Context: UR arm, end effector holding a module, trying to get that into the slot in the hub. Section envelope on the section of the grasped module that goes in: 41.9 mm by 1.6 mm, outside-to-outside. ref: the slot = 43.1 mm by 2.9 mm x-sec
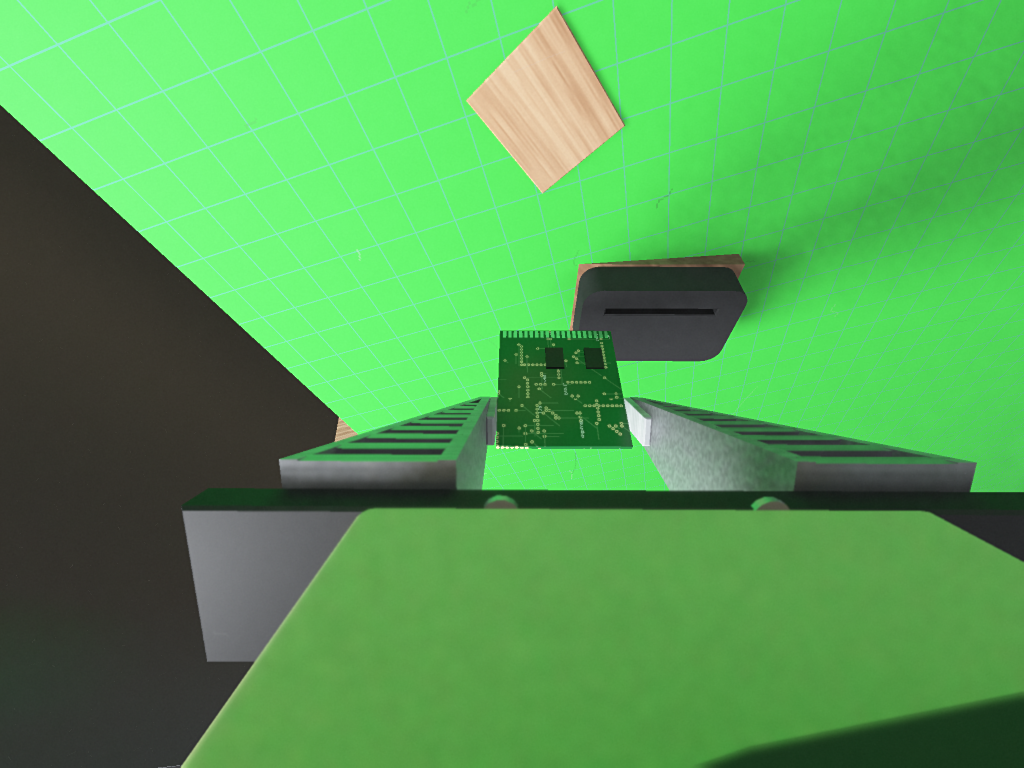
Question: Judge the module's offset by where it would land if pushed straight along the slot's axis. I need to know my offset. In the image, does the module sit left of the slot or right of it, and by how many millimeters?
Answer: Left of it, 40.3 mm

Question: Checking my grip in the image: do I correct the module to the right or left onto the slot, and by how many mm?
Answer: Right, 40.3 mm
